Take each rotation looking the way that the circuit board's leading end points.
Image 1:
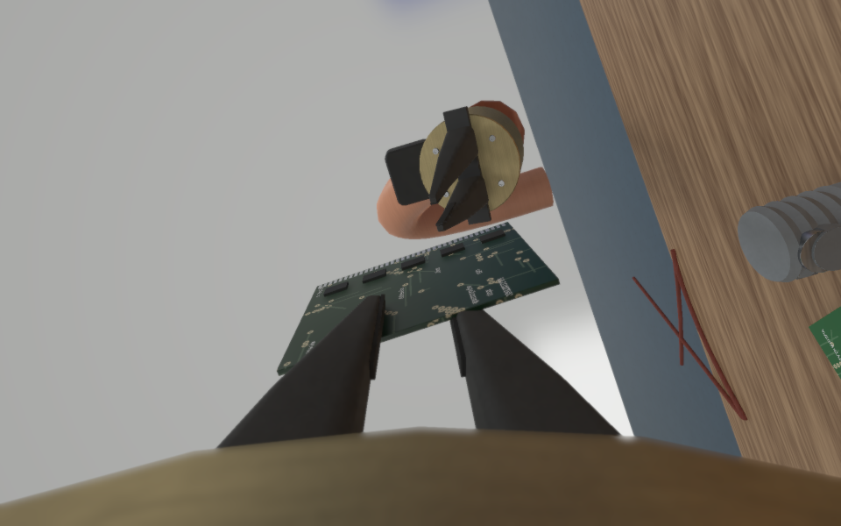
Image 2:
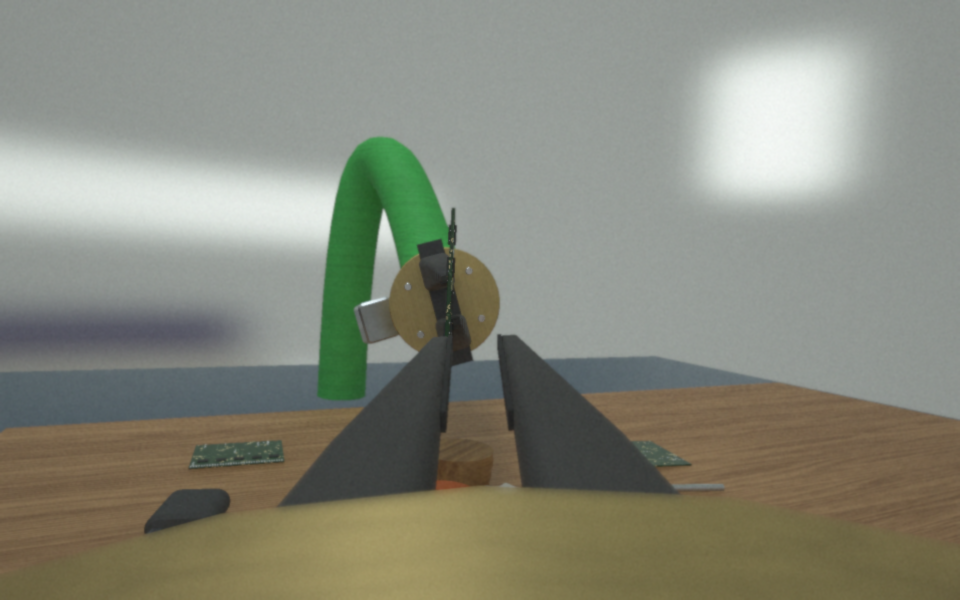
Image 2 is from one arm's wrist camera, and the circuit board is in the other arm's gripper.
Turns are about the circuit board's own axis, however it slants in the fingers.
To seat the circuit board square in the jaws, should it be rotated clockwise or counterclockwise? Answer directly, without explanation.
Clockwise
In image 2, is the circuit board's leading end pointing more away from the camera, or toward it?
Toward
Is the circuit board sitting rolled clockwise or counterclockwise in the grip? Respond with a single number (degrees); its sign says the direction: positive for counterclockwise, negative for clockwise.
18
